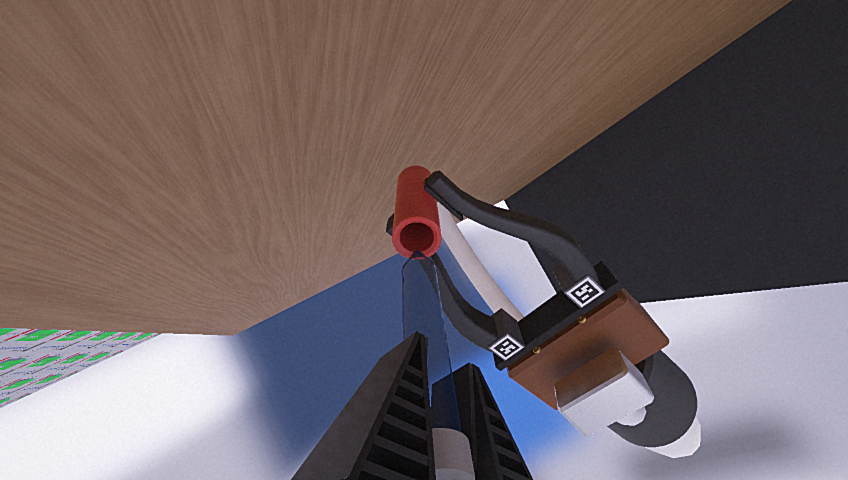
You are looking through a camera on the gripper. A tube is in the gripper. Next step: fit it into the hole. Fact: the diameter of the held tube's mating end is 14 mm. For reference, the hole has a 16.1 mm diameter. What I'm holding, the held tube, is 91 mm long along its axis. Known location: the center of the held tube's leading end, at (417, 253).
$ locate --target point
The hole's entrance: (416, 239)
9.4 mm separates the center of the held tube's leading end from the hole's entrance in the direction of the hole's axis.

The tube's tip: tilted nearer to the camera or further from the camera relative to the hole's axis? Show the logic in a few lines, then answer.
If it were straight, the tube would be seen about 33° from end-on
It's seen about 35° from end-on
Its rear end leans 35 - 33 = 2° further from the camera, so its tip points nearer to the camera
Final answer: Nearer
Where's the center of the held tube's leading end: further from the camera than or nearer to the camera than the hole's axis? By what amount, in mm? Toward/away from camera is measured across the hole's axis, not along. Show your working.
Tip at (417, 253), hole at (416, 239)
Gap along the axis ≈ 9.4 mm
Pushed straight in, it lands at (417, 242)
Its miss has a component of 2.7 px further from the camera
Scale that way ≈ 1.87 px/mm
Offset = 2.7 / 1.87 = 1.4 mm
Final answer: Further, 1.4 mm
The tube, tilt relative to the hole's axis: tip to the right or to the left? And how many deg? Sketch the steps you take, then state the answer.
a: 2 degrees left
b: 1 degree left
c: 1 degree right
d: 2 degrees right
Tip at (417, 253)
50 mm back along its center line: (425, 343)
If it were straight, that would be at (419, 340)
The difference has a component of 6.3 px to the right
At about 3.16 px/mm, that's 6.3 / 3.16 = 2.0 mm
Its rear end leans asin(2.0 / 50) = 2° that way, so its tip points to the left
Final answer: a
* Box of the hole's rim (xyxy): [399, 223, 434, 254]
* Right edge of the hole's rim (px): (434, 239)
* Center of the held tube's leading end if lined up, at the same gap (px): (417, 250)
